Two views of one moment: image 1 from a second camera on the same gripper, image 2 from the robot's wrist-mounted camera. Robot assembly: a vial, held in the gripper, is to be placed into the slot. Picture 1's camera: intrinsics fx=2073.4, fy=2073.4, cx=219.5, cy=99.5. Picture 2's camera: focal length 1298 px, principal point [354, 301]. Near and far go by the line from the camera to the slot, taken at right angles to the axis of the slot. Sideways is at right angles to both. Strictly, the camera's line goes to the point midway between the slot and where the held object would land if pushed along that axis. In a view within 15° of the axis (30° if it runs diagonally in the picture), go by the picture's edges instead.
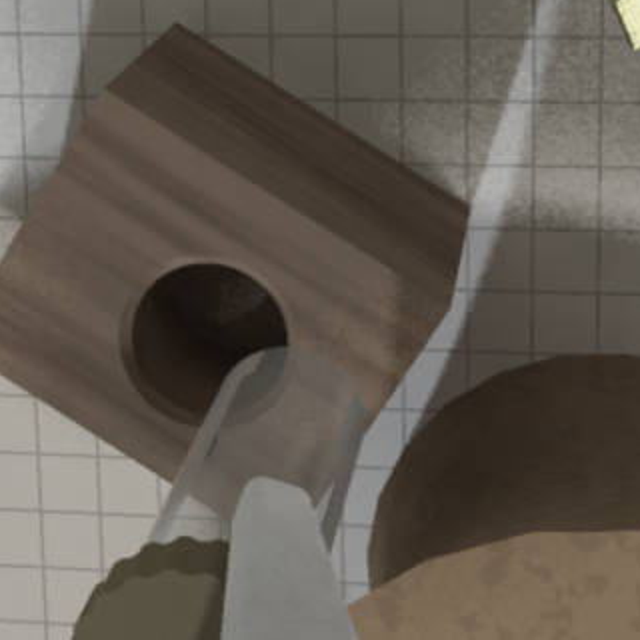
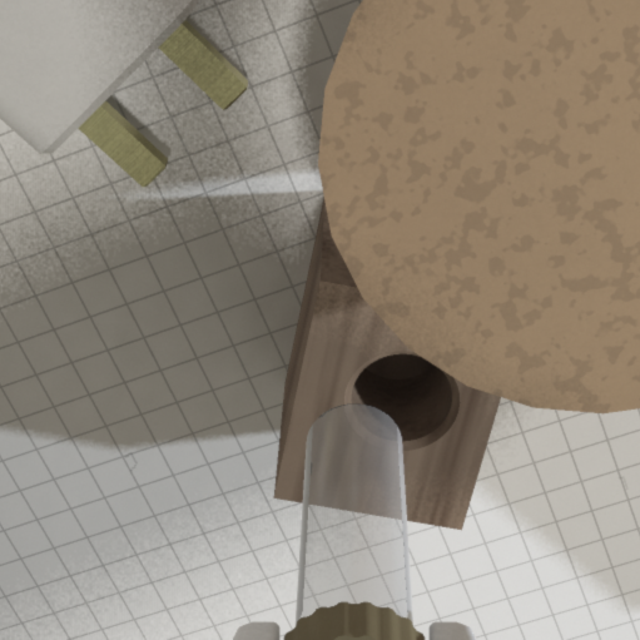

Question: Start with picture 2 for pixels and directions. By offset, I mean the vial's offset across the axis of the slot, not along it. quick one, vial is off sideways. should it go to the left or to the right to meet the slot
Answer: to the right
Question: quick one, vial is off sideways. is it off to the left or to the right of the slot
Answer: to the left
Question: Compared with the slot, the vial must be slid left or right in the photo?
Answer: Right
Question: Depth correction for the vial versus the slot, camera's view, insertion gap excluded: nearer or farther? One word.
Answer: farther
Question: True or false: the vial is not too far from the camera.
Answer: True
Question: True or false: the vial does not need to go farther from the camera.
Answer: False
